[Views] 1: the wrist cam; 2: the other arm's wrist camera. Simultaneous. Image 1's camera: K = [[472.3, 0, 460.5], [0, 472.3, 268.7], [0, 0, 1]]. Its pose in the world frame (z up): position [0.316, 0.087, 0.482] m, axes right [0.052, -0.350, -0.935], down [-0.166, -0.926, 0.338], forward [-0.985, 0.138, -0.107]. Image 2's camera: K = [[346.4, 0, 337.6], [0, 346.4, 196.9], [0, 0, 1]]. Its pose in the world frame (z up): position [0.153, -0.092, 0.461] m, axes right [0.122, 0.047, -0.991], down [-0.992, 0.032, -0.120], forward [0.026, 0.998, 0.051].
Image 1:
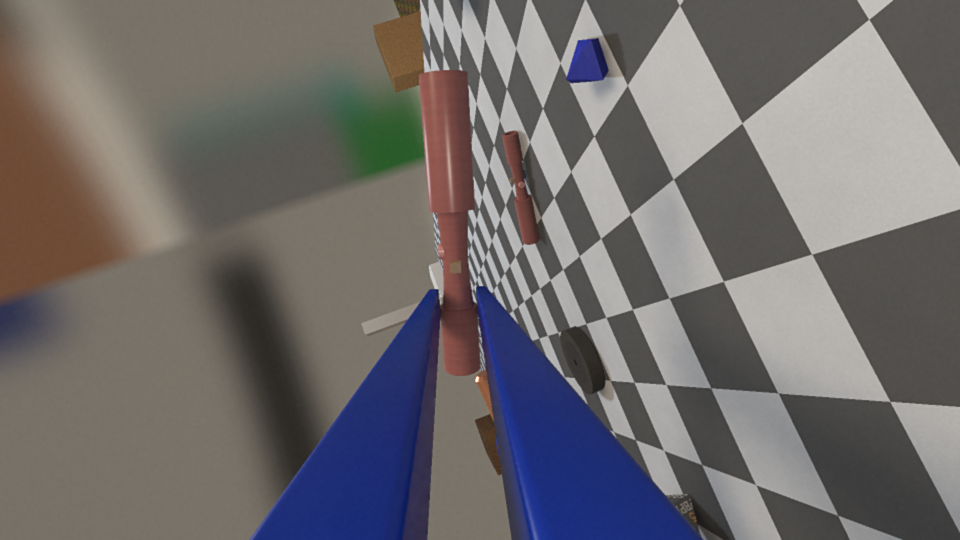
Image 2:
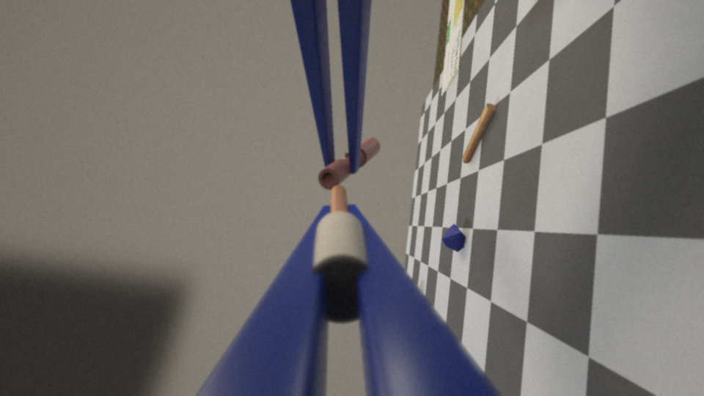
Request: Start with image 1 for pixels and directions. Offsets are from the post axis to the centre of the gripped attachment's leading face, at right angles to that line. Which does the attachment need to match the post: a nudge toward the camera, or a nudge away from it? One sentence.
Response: It needs a nudge away from the camera.
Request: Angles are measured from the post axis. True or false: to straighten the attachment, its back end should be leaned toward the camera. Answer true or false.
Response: false
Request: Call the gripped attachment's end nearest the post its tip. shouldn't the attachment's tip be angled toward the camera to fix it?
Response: yes
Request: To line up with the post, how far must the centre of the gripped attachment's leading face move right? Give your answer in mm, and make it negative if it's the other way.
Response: +5.5
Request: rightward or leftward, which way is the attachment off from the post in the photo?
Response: leftward
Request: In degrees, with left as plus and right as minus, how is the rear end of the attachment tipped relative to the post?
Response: -19.2°
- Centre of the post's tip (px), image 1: (483, 373)
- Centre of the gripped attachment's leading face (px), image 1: (462, 368)
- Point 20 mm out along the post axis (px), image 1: (459, 317)
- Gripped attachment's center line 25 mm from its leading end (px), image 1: (457, 290)
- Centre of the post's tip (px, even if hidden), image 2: (338, 191)
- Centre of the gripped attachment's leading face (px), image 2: (328, 179)
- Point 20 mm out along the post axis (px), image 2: (338, 183)
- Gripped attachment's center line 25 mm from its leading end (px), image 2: (344, 167)
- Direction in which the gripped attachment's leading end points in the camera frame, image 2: [-0.33, 0.32, -0.89]
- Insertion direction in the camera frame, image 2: [0.00, 0.24, -0.97]
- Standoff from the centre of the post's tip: 6.0 mm
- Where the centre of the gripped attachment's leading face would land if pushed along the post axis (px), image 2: (328, 181)
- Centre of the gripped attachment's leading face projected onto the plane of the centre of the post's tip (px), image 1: (470, 385)
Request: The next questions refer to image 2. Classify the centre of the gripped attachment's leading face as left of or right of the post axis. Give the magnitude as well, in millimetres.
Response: 5.2 mm left
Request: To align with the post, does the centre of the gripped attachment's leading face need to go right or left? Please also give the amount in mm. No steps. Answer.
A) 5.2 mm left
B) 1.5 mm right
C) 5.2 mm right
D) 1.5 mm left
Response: C
